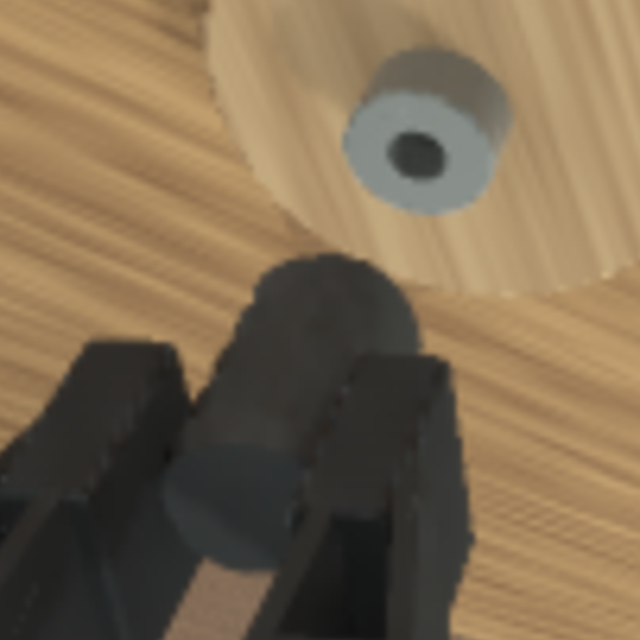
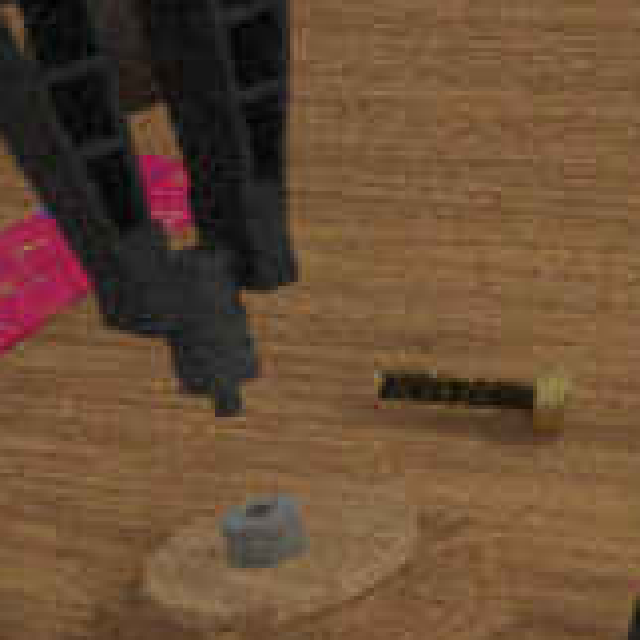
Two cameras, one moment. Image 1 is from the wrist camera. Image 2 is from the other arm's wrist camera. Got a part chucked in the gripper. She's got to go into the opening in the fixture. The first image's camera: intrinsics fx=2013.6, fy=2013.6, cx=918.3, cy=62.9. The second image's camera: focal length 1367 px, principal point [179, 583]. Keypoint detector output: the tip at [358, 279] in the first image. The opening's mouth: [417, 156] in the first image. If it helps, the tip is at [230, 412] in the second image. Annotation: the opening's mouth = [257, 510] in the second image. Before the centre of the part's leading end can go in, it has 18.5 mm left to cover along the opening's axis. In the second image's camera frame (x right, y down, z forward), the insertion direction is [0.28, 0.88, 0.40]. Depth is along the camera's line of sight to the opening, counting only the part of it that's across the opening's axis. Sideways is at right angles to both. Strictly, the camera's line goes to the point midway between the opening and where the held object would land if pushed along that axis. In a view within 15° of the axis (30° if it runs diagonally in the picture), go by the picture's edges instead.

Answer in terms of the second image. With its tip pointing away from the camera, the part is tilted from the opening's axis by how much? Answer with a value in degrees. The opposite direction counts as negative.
0
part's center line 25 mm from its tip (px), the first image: [260, 488]
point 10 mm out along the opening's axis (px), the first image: [387, 220]
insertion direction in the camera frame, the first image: [0.06, -0.53, 0.85]
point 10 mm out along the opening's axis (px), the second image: [243, 458]
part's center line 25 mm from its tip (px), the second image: [189, 269]
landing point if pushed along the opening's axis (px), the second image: [257, 510]
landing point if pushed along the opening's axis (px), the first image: [417, 156]
